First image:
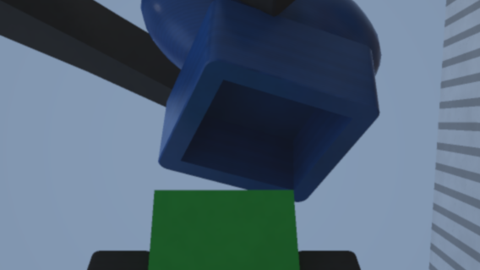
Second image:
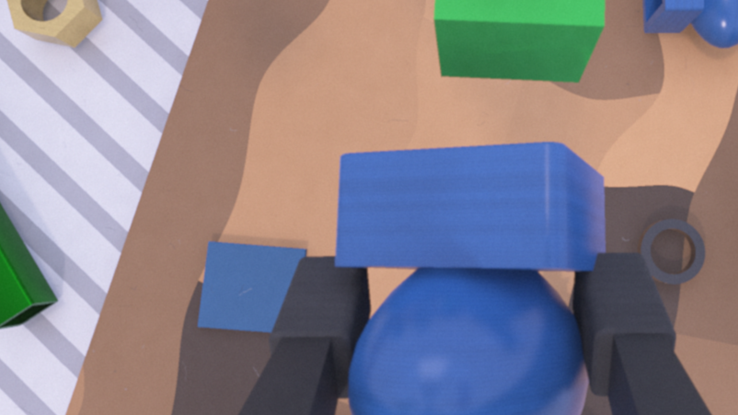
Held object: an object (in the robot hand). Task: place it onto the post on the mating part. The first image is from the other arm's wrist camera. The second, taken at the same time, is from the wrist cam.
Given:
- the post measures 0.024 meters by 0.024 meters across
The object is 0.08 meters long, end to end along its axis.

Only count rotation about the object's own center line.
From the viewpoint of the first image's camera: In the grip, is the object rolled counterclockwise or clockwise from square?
Clockwise
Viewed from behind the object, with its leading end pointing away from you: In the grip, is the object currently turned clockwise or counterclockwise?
Counterclockwise
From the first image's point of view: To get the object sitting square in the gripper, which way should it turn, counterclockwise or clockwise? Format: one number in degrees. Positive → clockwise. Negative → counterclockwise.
-20
